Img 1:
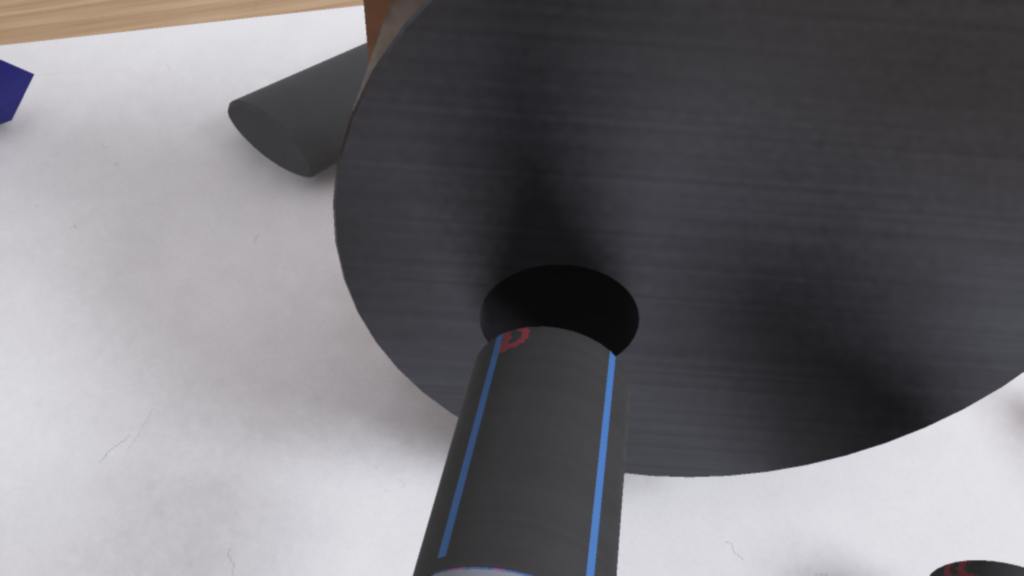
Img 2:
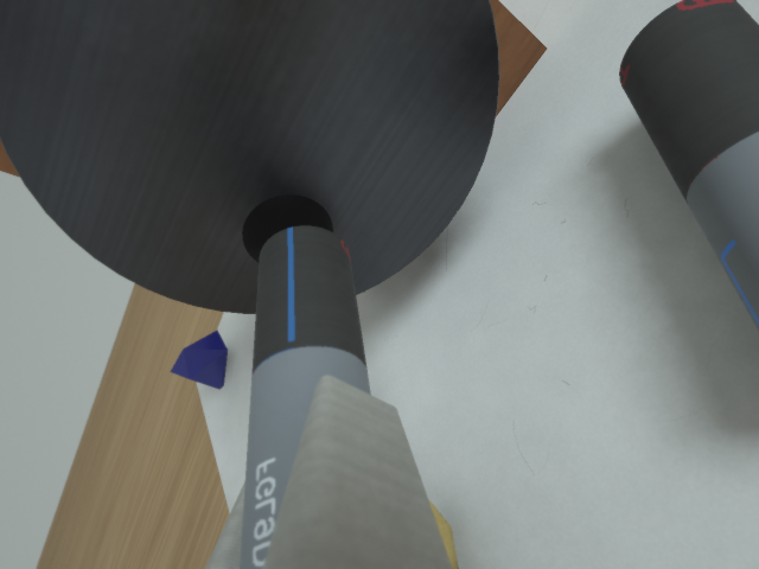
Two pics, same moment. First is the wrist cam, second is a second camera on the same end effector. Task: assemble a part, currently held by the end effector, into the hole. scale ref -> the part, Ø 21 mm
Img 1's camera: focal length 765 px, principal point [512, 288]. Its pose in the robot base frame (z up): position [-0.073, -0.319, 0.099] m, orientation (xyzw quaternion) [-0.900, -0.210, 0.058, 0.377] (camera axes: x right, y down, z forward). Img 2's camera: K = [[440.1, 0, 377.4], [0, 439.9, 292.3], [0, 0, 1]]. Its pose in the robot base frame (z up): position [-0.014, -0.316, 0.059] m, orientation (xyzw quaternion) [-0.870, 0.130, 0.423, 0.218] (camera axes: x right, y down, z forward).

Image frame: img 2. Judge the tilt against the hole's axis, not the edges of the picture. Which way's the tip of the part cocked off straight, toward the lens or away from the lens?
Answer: Toward
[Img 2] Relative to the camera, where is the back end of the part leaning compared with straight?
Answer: Away from the camera
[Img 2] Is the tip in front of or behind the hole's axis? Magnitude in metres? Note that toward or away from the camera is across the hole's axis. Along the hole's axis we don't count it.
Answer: 0.0028 m behind
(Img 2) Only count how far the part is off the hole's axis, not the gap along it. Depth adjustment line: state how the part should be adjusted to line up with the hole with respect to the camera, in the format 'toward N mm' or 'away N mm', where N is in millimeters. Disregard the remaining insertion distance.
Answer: toward 2.8 mm
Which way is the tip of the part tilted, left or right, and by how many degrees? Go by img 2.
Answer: Right, 8 degrees
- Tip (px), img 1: [550, 382]
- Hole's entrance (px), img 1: [558, 322]
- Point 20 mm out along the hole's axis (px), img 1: [558, 447]
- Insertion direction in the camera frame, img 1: [0.05, -0.71, 0.71]
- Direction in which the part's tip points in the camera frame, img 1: [0.17, -0.64, 0.75]
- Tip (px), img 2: [305, 260]
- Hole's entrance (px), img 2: [289, 234]
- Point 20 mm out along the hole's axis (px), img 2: [301, 288]
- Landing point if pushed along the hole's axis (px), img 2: [300, 242]
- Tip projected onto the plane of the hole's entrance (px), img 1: [551, 338]
